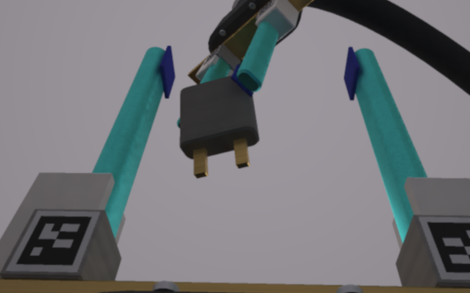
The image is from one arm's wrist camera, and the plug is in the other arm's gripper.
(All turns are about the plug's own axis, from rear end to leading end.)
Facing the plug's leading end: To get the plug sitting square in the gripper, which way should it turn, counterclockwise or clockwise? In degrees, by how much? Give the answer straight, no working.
31° counterclockwise
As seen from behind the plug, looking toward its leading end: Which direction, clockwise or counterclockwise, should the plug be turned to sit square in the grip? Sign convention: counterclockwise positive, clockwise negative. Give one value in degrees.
-31
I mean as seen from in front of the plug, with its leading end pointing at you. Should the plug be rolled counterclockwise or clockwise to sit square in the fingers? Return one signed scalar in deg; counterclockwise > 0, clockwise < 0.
31
